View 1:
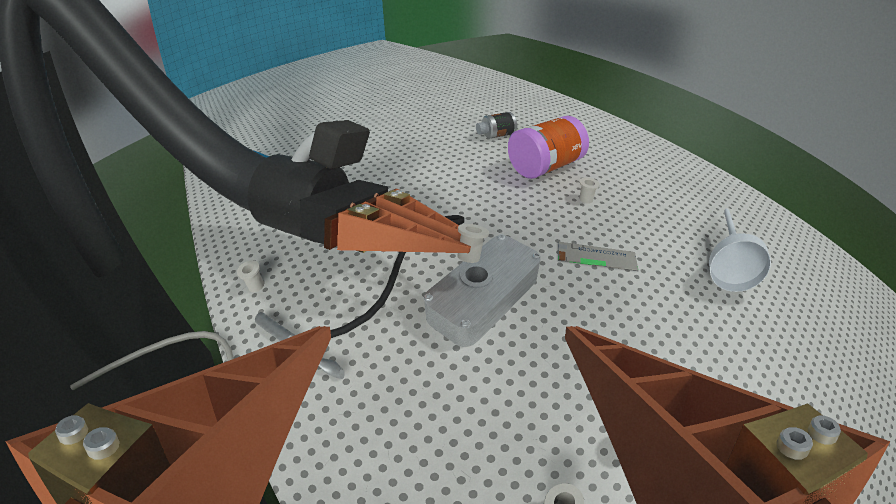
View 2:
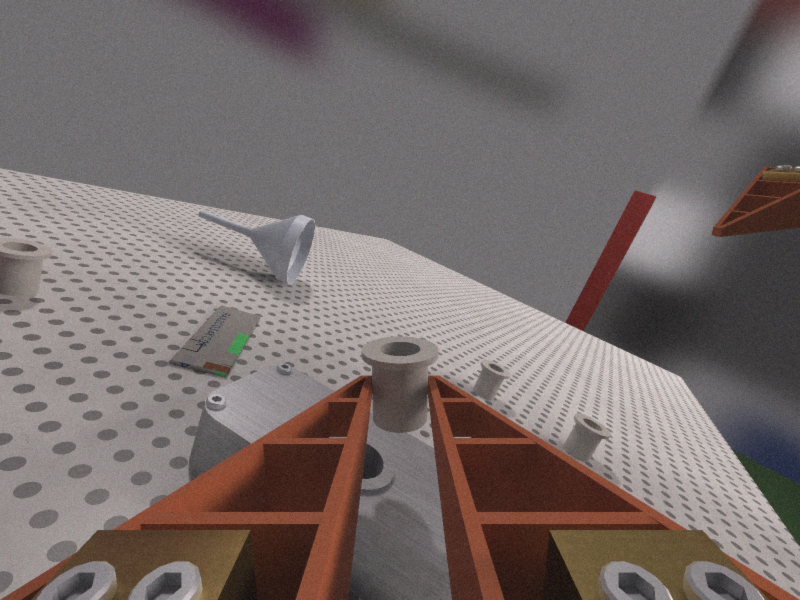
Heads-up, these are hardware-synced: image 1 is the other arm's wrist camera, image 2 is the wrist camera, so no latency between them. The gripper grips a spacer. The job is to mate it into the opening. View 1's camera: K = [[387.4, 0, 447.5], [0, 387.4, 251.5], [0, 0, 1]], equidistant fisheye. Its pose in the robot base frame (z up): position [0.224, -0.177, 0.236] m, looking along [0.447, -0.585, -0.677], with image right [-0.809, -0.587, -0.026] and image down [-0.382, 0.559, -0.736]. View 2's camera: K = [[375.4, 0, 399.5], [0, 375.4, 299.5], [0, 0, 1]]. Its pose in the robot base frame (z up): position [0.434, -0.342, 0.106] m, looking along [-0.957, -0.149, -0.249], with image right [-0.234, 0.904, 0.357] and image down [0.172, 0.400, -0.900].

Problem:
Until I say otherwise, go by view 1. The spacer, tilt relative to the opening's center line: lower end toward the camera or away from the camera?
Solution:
toward
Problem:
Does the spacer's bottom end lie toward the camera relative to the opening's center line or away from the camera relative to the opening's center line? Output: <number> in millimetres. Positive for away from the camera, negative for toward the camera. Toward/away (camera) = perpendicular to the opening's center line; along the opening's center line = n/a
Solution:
-4
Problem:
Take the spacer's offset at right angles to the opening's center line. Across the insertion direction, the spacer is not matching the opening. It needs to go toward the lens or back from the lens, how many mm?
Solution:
Back from the lens, 4 mm.
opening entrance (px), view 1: (476, 274)
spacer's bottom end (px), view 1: (468, 257)
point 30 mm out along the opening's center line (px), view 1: (477, 244)
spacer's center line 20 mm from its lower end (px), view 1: (473, 231)
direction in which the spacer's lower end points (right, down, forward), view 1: [-0.15, 0.90, 0.40]
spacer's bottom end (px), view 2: (400, 417)
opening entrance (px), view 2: (358, 457)
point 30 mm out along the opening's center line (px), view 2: (391, 378)
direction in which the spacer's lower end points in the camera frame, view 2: [0.00, 0.97, 0.22]
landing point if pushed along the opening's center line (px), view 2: (375, 473)
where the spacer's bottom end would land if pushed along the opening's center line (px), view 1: (468, 278)
